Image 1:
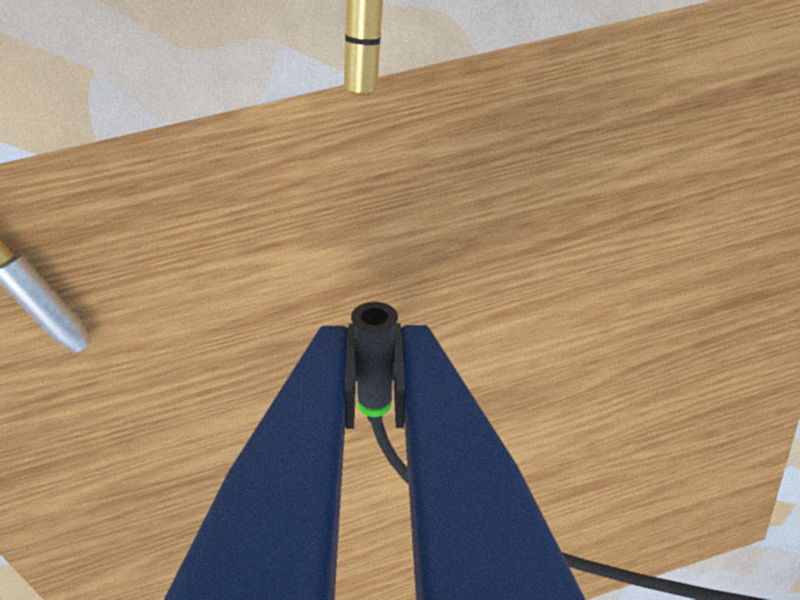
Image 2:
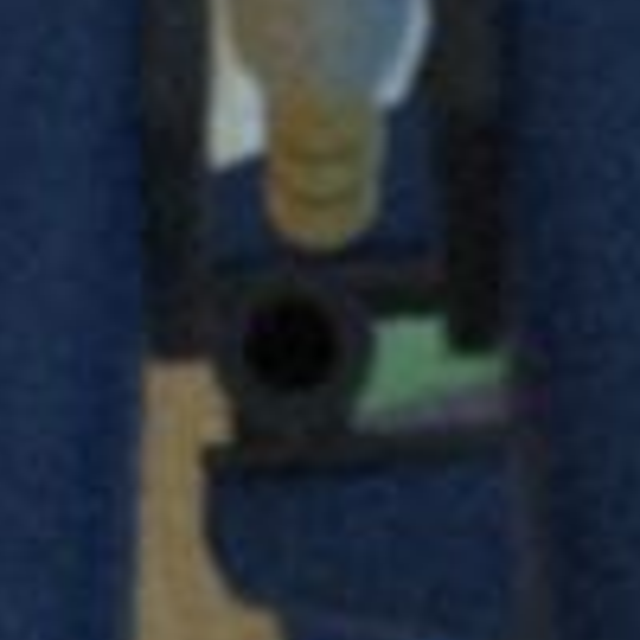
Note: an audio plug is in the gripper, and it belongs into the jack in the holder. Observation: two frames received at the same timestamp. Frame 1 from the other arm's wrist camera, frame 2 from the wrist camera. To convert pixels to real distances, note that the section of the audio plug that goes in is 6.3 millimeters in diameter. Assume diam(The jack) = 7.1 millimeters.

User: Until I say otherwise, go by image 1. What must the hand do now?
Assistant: Swing the audio plug's back end 4° left, pivoting on its tip. Shift the audio plug 2.6 mm right and 1.4 mm away from the camera. Then guide it straight in.
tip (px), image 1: [360, 92]
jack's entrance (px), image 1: [374, 316]
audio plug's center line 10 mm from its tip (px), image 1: [363, 35]
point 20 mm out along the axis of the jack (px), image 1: [374, 252]
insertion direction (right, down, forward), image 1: [-0.03, 0.78, 0.62]
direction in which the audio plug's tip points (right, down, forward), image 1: [-0.10, 0.79, 0.61]
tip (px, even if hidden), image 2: [323, 197]
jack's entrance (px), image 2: [292, 345]
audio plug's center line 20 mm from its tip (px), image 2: [321, 82]
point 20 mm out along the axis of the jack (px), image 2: [293, 288]
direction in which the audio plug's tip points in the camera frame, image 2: [-0.03, 0.49, 0.87]
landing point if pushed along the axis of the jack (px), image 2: [313, 380]
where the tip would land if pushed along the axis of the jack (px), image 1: [364, 320]
